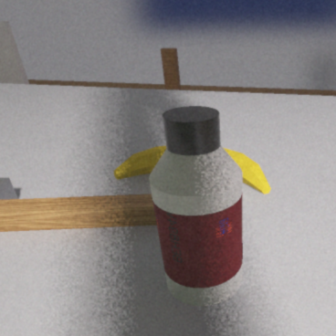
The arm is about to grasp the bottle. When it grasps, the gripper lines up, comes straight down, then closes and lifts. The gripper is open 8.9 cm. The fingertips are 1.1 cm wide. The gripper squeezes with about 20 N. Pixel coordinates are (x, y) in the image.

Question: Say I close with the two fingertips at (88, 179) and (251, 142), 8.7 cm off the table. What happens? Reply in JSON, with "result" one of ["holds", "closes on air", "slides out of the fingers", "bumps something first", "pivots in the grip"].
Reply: {"result": "holds"}
